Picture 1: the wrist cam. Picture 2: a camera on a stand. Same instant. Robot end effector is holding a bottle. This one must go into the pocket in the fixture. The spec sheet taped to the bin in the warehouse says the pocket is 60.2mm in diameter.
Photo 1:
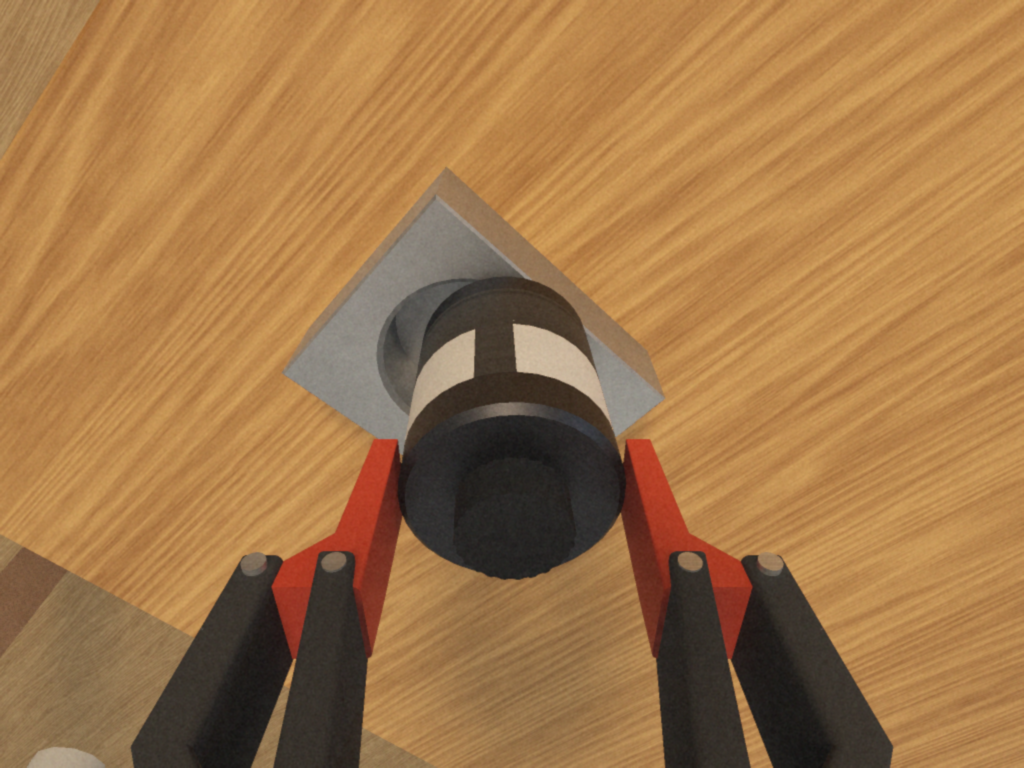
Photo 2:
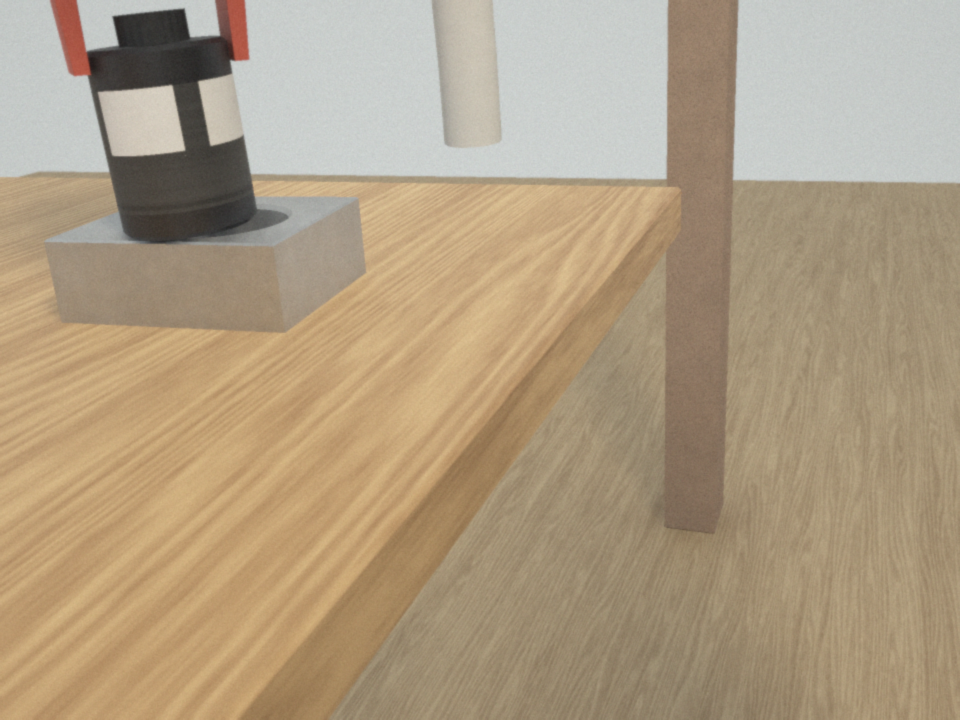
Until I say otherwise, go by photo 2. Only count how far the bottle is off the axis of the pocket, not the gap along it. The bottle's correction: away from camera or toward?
Away from the camera.

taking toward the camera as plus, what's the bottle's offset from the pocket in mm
+8 mm

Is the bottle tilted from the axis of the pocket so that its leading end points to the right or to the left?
Right

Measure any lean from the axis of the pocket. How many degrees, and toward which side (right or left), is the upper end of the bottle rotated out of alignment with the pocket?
2° to the left
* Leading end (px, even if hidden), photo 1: x=504, y=350
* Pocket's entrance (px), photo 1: x=467, y=363
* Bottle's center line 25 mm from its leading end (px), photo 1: x=506, y=389
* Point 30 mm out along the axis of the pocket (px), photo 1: x=461, y=411
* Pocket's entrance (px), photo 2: x=219, y=220
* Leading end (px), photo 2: x=192, y=224
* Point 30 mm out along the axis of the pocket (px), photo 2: x=209, y=152
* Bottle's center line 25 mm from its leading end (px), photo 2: x=180, y=167
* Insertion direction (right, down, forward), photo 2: [0.06, 0.93, 0.36]
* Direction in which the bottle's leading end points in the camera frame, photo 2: [0.10, 0.93, 0.36]
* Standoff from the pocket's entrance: 1 mm
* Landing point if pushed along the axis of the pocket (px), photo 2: x=192, y=227
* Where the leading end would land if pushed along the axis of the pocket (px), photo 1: x=504, y=348

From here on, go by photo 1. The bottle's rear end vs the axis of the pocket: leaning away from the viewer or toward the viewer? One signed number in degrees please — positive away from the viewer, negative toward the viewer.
1
